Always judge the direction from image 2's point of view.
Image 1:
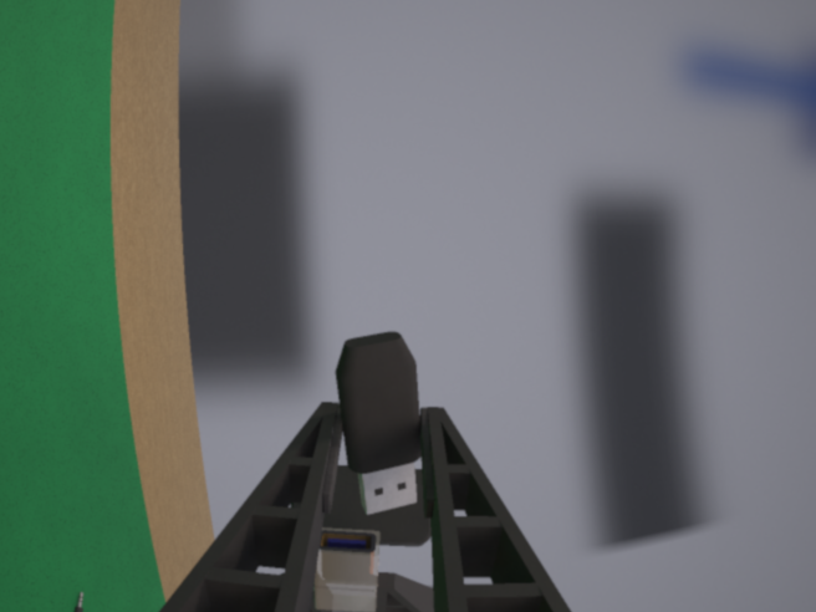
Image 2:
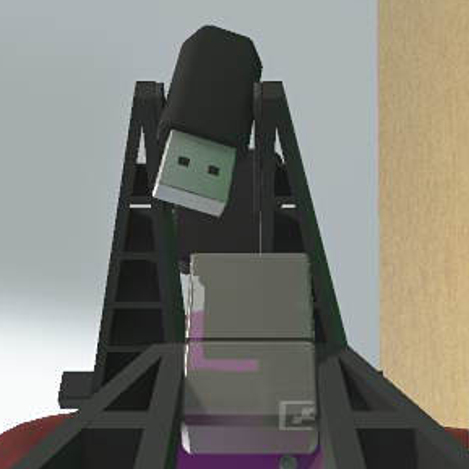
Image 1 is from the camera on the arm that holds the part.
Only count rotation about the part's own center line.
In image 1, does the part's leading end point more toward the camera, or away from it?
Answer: away
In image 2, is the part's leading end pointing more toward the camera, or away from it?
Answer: toward
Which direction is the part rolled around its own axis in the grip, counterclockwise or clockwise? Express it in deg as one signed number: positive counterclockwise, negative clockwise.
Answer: -18
